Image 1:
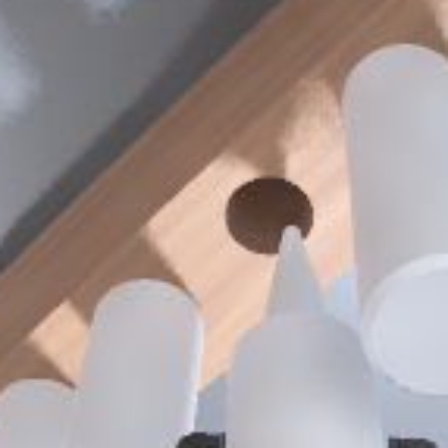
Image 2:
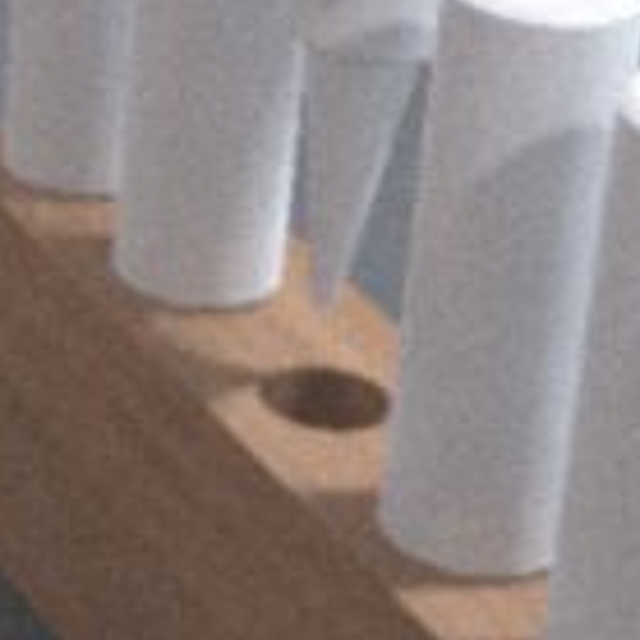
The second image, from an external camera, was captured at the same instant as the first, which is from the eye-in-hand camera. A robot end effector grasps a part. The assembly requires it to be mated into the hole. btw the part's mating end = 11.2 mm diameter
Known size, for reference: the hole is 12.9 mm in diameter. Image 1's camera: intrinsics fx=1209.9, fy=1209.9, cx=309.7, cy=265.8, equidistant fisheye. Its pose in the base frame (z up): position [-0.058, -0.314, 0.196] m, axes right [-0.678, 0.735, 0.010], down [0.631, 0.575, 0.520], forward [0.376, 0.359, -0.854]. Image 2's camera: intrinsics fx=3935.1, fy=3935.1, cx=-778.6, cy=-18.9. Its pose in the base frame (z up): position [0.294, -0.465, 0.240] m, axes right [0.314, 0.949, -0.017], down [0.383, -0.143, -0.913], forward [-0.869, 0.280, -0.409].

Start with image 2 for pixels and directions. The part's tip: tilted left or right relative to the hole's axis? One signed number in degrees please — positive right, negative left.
-3

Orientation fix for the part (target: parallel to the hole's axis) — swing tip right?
Yes

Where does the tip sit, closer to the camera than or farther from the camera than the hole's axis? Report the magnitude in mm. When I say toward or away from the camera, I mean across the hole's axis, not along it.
3.6 mm farther

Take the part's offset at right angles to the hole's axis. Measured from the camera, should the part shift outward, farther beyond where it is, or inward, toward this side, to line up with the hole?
Inward

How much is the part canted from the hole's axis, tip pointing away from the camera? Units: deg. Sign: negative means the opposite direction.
-1
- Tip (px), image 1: (291, 232)
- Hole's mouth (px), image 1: (269, 216)
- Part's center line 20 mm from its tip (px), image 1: (296, 318)
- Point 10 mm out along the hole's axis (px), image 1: (267, 251)
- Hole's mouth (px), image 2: (325, 398)
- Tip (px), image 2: (321, 303)
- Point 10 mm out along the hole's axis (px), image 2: (335, 308)
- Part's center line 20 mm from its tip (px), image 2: (352, 120)
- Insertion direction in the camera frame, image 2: [0.02, 0.91, 0.41]
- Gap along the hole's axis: 8.4 mm
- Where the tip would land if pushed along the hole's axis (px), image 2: (313, 378)
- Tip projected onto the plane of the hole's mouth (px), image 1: (291, 203)

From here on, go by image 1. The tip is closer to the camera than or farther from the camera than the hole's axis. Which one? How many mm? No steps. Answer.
2.2 mm closer

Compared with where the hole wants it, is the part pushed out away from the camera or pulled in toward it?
Pulled in

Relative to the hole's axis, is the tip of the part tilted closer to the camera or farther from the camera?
Closer
